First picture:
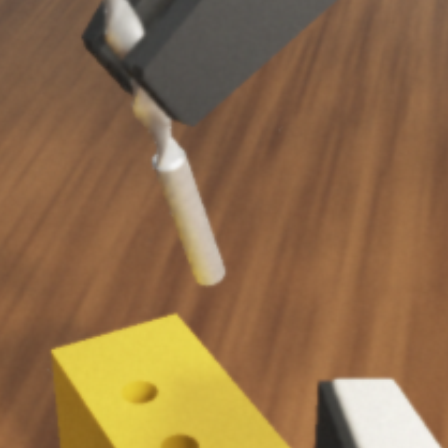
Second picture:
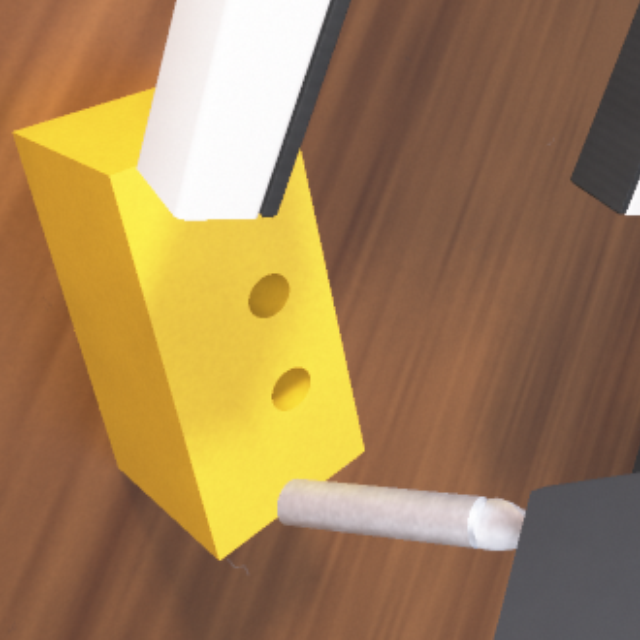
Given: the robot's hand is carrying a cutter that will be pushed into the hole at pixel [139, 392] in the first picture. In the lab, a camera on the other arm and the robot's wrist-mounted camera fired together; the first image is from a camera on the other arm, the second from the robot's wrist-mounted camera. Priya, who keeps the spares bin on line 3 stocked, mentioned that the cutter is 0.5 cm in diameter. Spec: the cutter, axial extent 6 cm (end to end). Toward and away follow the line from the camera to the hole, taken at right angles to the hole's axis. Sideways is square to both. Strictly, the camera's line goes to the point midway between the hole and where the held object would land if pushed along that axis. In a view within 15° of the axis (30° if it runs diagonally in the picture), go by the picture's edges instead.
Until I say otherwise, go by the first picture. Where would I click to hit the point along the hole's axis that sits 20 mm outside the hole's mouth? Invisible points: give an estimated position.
[135, 294]
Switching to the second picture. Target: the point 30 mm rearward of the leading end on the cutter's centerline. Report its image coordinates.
[506, 525]
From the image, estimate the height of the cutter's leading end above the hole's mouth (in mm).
20 mm
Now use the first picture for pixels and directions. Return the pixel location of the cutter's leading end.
[210, 275]
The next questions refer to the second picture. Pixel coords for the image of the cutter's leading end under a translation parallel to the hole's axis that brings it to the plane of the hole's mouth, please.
[205, 437]
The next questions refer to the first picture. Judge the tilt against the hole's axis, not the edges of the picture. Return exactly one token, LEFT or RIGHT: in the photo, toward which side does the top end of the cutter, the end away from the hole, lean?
LEFT
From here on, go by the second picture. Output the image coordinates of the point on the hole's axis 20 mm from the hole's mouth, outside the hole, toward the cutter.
[376, 441]
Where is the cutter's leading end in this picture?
[289, 501]
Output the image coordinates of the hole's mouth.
[291, 389]
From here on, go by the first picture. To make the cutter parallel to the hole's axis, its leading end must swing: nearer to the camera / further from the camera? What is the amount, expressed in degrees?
Nearer, 15°
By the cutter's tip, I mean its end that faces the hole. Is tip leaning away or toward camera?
away
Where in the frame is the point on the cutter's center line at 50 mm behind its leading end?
[123, 32]
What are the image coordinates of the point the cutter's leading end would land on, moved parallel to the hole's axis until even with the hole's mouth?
[210, 374]
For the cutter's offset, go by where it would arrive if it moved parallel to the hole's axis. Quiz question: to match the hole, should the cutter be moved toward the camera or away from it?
Toward it
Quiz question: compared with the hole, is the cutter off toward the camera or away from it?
Away from it
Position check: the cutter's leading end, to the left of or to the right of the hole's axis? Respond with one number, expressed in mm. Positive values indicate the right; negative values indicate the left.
12
